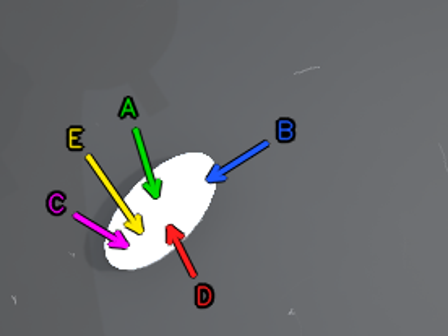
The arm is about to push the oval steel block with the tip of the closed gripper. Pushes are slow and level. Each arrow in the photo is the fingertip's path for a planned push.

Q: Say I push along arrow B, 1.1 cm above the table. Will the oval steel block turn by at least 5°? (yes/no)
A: no
